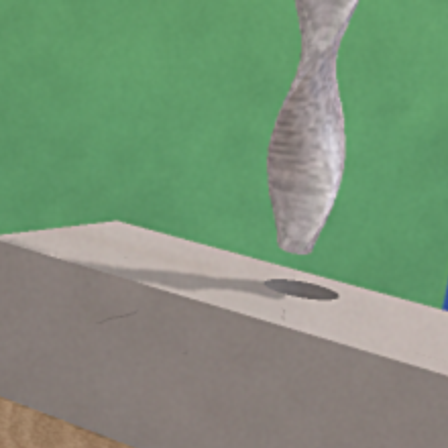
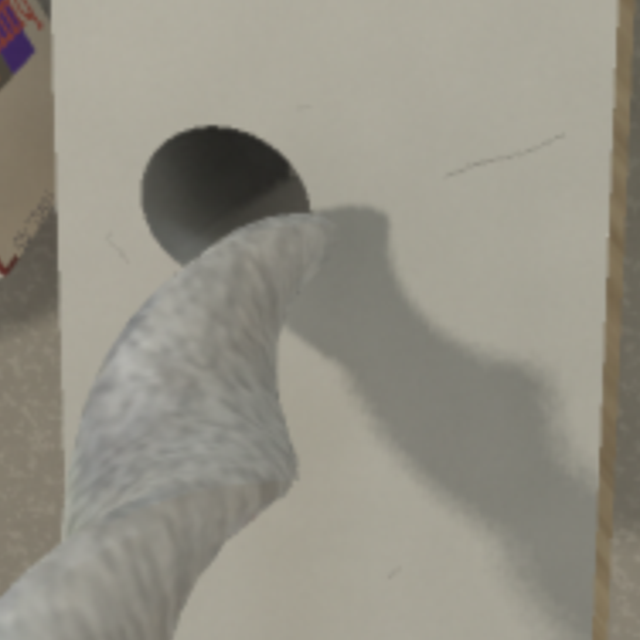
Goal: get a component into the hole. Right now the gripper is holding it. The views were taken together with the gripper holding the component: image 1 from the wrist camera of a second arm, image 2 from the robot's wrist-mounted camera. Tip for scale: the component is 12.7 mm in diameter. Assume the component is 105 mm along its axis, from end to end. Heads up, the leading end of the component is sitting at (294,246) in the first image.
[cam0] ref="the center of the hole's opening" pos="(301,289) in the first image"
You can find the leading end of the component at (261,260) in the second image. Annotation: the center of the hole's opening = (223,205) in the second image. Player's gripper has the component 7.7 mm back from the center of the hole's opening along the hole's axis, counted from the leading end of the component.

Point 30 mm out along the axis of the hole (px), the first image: (337,110)
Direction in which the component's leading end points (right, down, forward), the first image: [-0.07, 0.92, 0.39]
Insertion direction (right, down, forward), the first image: [-0.14, 0.91, 0.39]
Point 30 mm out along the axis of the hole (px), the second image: (107,374)
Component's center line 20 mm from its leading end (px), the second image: (202,404)
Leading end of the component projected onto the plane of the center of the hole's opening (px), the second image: (283,222)
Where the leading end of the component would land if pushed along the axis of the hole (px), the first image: (285,291)
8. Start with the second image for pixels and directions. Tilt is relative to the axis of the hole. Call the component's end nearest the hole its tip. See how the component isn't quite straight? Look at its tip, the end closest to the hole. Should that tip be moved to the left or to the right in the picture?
Right
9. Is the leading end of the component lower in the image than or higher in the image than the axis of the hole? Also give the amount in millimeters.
0 mm
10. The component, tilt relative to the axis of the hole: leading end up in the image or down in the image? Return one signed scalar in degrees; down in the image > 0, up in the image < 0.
-3.5
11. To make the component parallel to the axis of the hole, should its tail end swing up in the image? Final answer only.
Yes
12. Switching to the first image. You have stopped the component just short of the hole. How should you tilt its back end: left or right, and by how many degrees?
Right, 4.1°
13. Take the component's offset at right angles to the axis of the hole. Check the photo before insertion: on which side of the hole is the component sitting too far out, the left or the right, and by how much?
The left, 3 mm
